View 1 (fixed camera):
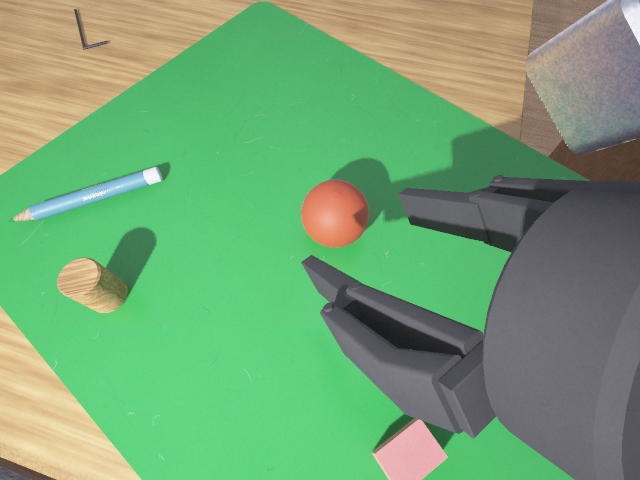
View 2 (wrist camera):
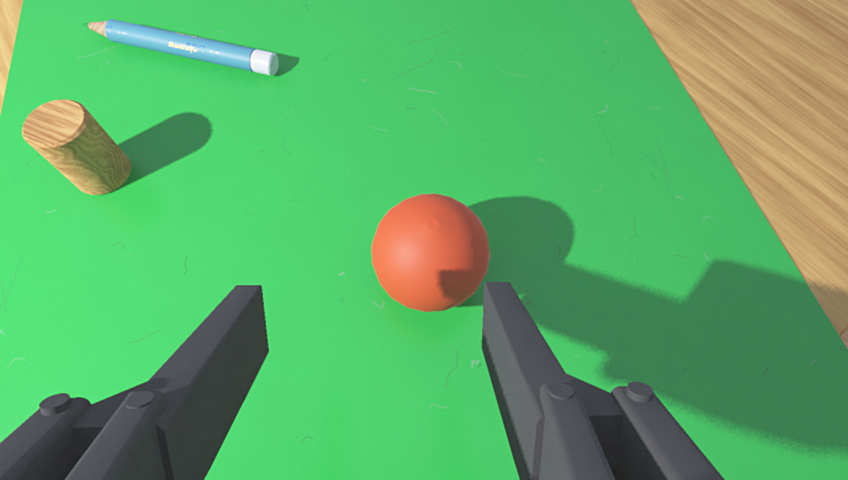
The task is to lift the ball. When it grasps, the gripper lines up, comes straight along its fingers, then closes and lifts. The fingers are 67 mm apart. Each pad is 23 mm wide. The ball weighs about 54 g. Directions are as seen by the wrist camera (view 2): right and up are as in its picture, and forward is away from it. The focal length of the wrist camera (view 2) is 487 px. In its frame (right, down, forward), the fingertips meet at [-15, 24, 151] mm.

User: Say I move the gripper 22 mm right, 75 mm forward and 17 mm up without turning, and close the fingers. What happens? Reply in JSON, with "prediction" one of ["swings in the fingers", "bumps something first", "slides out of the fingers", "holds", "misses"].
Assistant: {"prediction": "holds"}

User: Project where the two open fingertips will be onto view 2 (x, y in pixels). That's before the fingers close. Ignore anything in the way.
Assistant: [366, 256] and [510, 254]

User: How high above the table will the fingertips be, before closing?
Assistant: 32 mm

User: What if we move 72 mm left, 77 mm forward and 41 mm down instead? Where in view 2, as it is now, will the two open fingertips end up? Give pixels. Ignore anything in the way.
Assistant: [163, 379] and [308, 377]

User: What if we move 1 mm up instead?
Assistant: [265, 316] and [482, 313]
